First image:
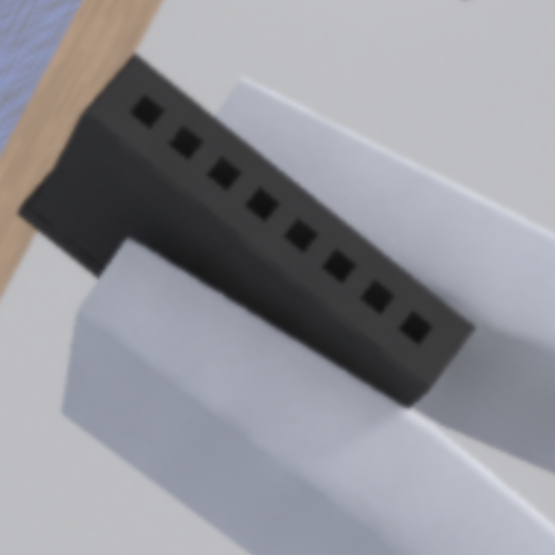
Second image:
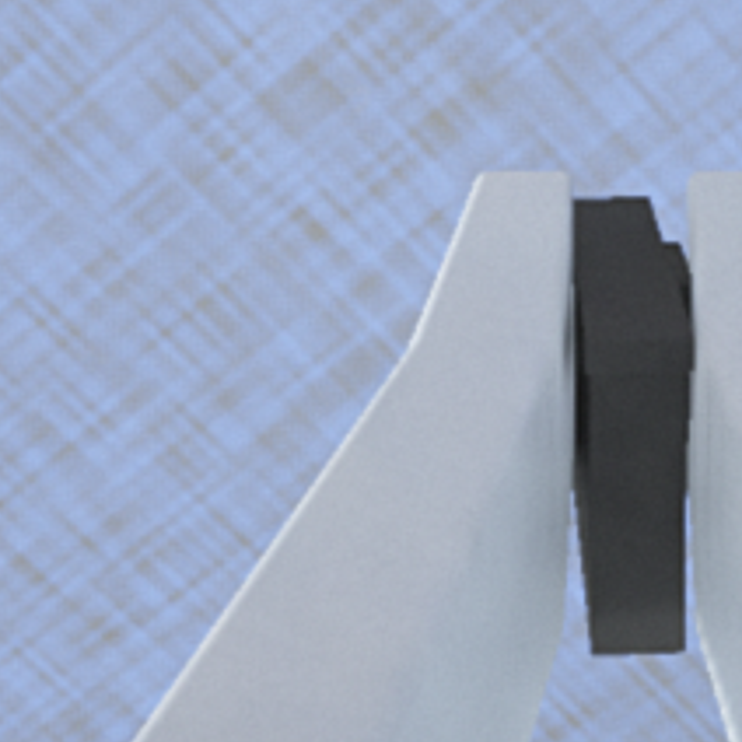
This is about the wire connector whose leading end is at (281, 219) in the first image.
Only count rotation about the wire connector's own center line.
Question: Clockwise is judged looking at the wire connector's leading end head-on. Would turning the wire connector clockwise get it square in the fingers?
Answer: No
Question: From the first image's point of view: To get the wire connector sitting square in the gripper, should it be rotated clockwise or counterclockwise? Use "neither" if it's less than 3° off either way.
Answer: Counterclockwise
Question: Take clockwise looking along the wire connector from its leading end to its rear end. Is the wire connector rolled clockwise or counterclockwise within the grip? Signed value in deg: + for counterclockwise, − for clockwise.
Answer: -4
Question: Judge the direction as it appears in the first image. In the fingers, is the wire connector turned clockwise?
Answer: Yes
